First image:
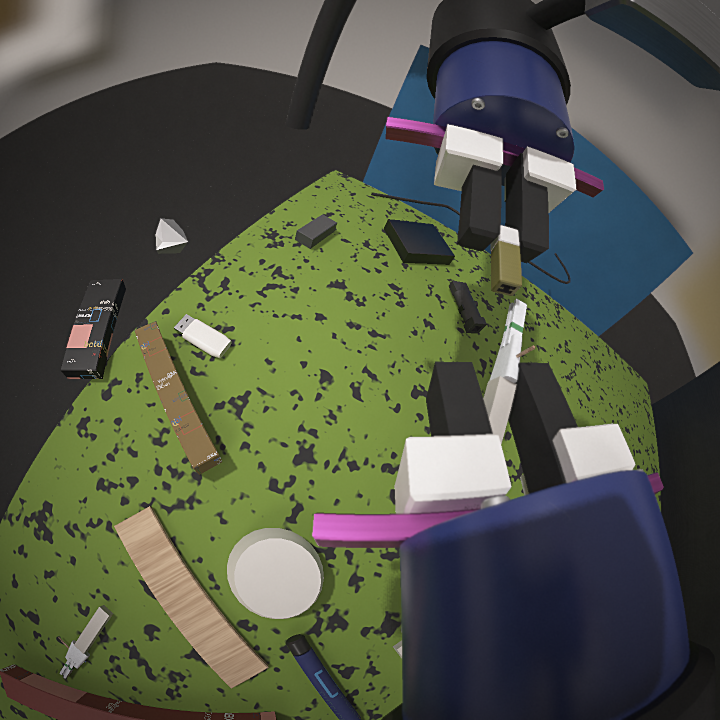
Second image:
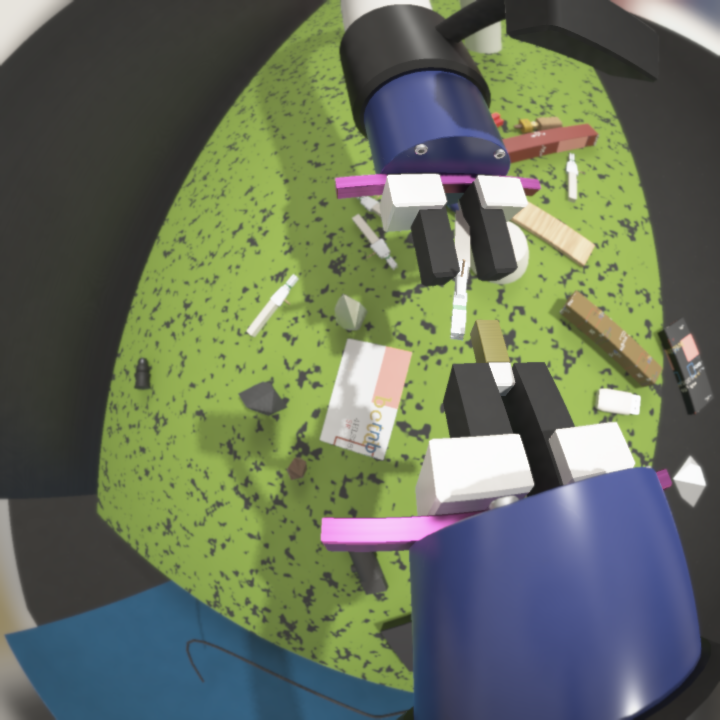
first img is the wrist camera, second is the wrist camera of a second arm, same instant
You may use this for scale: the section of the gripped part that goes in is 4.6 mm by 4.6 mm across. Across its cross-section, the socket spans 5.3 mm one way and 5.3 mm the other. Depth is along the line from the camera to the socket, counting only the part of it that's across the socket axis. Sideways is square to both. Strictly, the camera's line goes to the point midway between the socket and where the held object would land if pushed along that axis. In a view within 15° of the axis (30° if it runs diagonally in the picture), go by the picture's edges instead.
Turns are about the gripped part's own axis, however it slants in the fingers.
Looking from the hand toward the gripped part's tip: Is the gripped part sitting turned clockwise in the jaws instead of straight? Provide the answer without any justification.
yes
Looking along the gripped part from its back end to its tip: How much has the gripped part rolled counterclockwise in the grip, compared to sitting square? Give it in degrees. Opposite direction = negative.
-9
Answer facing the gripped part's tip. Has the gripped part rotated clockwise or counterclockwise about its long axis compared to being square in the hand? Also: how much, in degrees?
9° counterclockwise
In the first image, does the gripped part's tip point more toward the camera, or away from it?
away
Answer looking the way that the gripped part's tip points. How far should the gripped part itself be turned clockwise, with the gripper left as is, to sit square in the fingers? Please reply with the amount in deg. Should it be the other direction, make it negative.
-9
